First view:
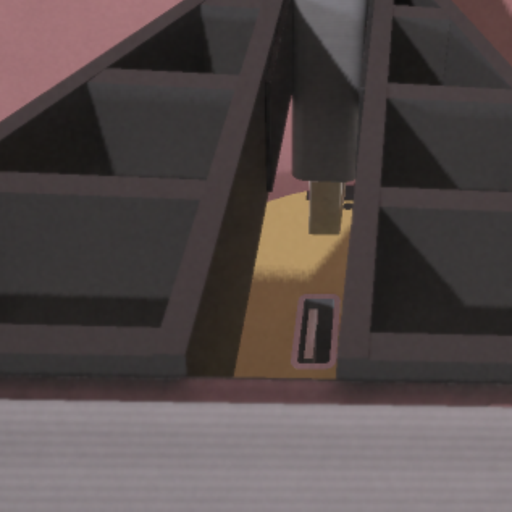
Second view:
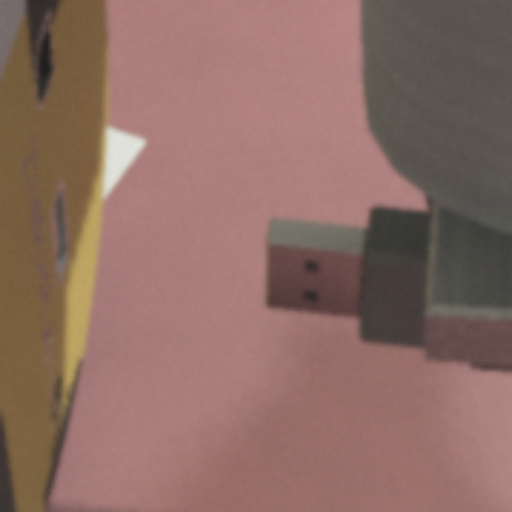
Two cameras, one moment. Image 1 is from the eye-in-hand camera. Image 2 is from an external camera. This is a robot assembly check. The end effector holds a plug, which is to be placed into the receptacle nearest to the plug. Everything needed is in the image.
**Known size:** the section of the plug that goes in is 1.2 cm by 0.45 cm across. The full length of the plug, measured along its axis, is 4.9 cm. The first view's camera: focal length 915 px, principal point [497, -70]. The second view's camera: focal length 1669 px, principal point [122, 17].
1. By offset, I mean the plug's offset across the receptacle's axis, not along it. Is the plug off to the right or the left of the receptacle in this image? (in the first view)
The right
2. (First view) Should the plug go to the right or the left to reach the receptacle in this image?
The left
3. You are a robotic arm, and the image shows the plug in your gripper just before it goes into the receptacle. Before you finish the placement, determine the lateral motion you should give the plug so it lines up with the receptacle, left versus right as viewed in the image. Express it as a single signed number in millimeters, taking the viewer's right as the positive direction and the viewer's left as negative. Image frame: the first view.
-1.2 mm
